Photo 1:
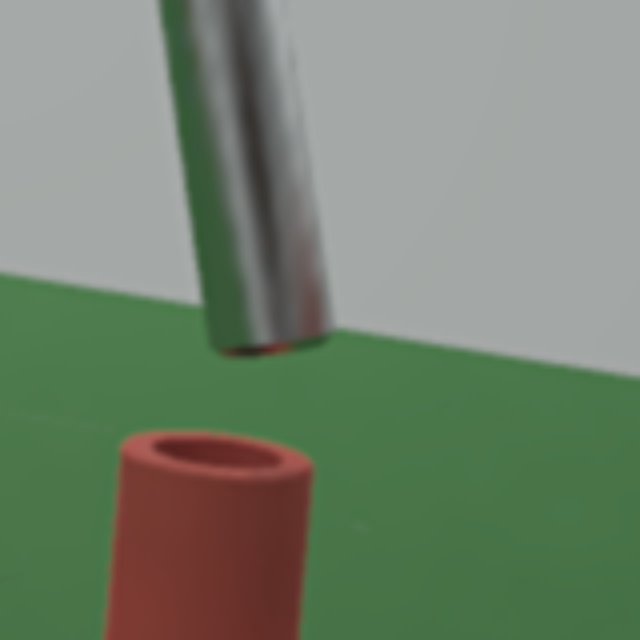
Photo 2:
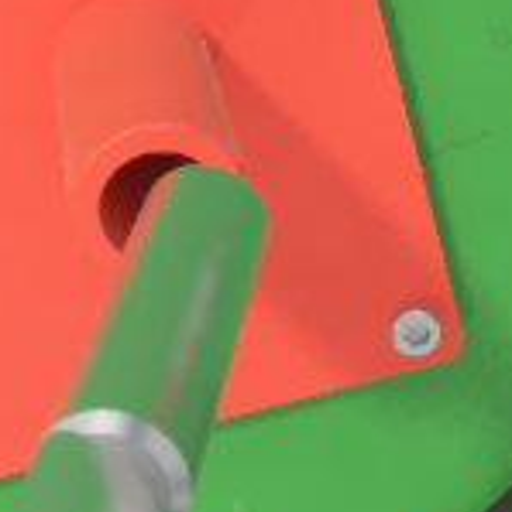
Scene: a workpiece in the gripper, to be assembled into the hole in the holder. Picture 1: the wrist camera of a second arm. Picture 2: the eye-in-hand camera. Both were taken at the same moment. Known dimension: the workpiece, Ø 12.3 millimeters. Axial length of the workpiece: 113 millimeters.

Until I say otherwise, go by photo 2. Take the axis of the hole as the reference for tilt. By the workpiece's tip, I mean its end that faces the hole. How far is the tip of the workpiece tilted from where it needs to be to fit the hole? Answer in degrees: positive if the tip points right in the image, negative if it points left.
+14.0°
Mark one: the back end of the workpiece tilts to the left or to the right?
left
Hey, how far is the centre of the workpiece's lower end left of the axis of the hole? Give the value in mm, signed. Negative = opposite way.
-4.2
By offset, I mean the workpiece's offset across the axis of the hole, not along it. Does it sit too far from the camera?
No.
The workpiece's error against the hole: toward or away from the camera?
Toward
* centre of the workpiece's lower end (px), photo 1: [273, 350]
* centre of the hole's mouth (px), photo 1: [217, 452]
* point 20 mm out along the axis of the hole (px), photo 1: [235, 242]
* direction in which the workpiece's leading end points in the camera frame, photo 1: [0.14, 0.99, -0.10]
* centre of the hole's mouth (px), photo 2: [161, 209]
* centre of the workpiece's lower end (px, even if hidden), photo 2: [207, 218]
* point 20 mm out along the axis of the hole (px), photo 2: [179, 298]
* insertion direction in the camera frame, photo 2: [0.00, -0.31, 0.95]
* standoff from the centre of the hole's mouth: 9.8 mm
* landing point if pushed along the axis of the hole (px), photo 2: [197, 177]
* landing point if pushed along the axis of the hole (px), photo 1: [264, 453]
